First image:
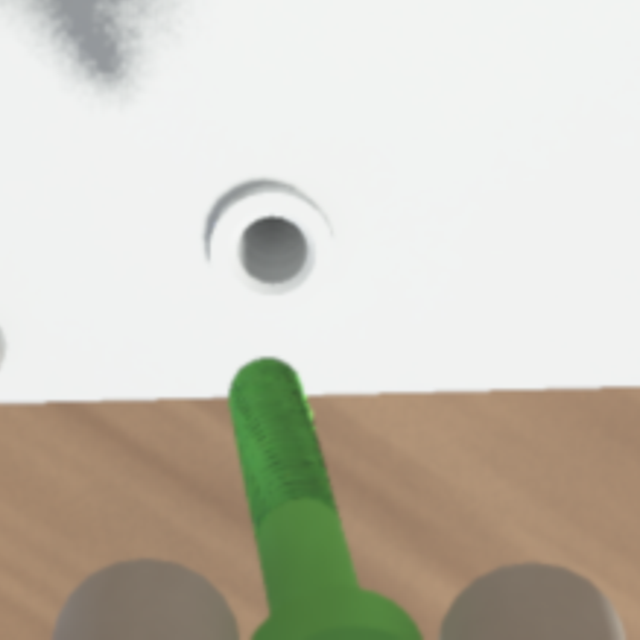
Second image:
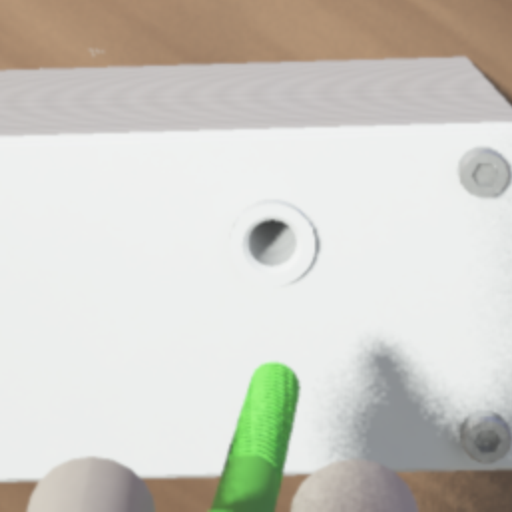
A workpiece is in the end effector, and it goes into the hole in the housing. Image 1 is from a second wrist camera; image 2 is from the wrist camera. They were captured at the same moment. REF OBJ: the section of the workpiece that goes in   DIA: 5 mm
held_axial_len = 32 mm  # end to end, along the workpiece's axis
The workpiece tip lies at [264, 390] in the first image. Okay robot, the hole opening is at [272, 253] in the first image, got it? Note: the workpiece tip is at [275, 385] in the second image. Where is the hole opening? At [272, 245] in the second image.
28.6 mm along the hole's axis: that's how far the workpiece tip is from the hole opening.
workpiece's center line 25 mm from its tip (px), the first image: [322, 634]
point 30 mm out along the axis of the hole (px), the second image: [284, 368]
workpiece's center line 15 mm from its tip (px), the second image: [253, 471]
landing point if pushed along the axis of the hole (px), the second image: [265, 264]
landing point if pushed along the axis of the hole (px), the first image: [281, 225]
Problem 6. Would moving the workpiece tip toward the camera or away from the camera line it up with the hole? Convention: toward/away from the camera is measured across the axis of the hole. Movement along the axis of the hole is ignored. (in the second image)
toward
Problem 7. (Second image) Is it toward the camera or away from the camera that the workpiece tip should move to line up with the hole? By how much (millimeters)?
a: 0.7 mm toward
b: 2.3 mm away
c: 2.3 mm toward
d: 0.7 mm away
c
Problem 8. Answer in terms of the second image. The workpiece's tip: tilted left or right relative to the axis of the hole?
right
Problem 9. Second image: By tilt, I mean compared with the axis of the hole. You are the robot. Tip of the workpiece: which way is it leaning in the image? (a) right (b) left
a
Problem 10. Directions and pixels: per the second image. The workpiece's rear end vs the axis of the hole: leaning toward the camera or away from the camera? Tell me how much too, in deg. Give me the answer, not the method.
toward, 2 degrees
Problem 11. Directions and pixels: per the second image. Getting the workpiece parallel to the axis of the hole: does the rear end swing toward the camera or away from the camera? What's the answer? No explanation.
away
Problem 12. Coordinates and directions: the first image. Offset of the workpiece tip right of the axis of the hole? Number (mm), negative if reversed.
0.5
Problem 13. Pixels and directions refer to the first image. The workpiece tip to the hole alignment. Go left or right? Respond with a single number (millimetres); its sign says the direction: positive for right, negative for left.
-0.5
